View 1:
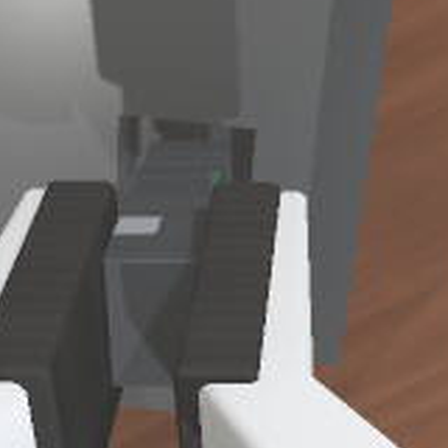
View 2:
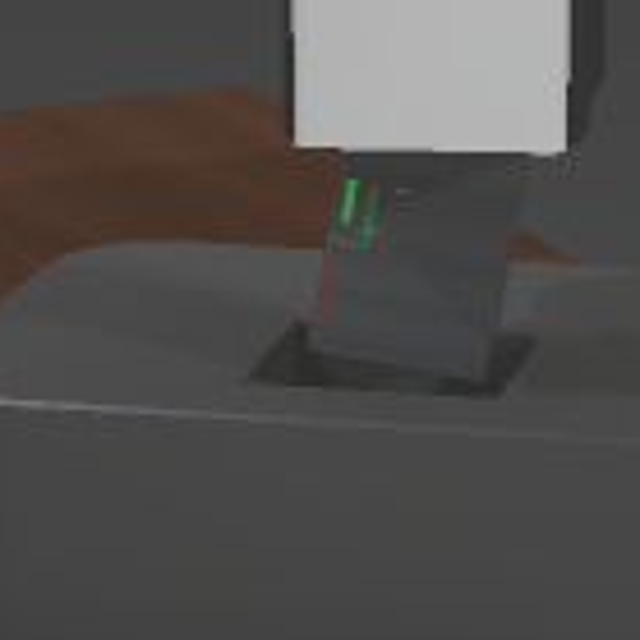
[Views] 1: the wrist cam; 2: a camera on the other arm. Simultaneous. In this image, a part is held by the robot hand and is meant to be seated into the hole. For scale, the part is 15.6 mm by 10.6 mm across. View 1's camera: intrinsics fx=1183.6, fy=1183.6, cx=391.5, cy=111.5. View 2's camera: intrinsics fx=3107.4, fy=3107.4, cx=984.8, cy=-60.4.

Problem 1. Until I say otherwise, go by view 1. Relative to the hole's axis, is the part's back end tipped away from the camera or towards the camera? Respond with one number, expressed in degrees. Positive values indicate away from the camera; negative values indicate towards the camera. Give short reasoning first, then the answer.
If it were straight, the part would be seen about 34° from end-on
It's seen about 24° from end-on
Its back end leans 34 - 24 = 10° towards the camera, so its leading end points away from the camera
Answer: -10

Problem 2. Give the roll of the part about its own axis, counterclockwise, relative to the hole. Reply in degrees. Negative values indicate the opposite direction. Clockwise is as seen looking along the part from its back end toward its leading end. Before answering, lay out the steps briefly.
Across its leading end, its midline runs from [154, 194] to [232, 194]
Matched to the hole, that would run from [154, 190] to [232, 198]
So it's rolled about 6° counterclockwise
Answer: 6

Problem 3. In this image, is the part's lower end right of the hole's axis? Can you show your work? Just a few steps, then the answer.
Leading end at [193, 194], hole at [183, 194]
Gap along the axis ≈ 1.5 mm
Pushed straight in, it lands at [195, 188]
Its miss has a component of 10.0 px right
Scale that way ≈ 7.32 px/mm
Offset = 10.0 / 7.32 = 1.4 mm
Answer: yes
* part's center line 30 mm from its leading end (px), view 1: [163, 300]
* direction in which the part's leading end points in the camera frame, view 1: [-0.04, -0.33, 0.94]
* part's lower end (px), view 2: [402, 348]
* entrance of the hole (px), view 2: [393, 358]
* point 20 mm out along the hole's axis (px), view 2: [395, 145]
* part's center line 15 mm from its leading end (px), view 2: [431, 192]
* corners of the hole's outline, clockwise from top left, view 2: [295, 320], [540, 335], [498, 399], [237, 383]
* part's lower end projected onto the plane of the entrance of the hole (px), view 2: [402, 364]

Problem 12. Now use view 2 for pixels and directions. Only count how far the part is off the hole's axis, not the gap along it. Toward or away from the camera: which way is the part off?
Toward the camera
